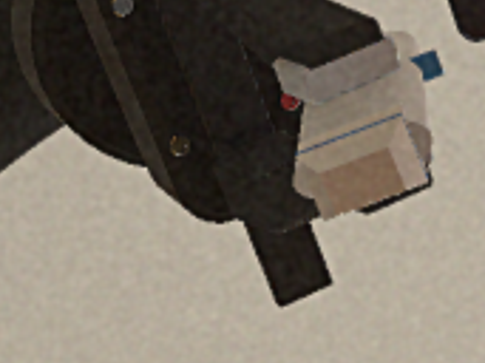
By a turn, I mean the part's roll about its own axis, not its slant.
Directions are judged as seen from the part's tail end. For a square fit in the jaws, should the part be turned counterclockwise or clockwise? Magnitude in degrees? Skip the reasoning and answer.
3 degrees counterclockwise
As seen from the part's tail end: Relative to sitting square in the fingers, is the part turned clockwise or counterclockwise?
Clockwise
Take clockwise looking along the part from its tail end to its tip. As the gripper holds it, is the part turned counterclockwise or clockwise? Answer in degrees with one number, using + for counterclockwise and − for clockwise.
-3
